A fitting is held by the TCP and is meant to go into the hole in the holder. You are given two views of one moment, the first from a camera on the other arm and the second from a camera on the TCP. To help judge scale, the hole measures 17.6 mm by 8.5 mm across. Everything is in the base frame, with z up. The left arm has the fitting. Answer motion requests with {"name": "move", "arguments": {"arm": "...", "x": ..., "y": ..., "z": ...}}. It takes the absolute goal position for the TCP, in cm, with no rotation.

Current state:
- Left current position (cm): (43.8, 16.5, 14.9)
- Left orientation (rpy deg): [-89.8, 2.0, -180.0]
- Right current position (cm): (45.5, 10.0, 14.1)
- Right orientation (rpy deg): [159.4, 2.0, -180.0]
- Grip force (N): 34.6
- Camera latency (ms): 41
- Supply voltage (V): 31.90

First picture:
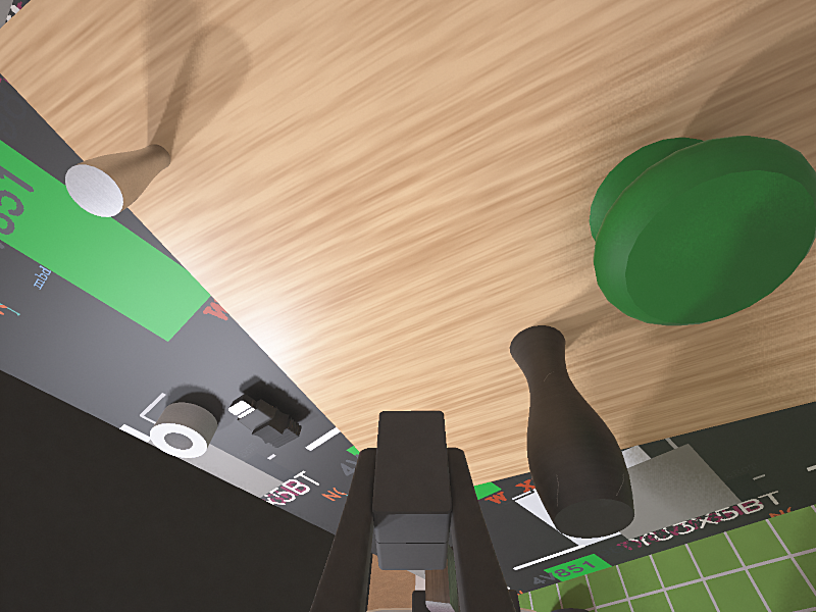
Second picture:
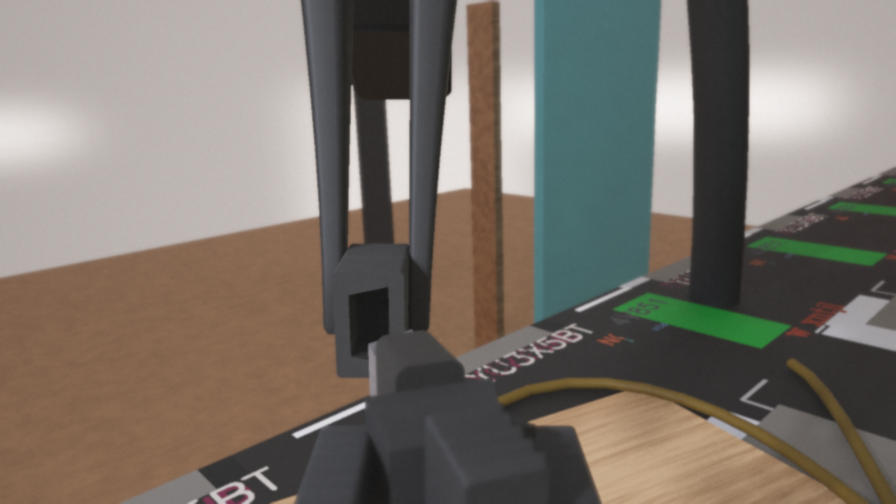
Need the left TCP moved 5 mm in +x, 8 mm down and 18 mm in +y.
{"name": "move", "arguments": {"arm": "left", "x": 44.3, "y": 18.3, "z": 14.1}}
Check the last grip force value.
34.6 N
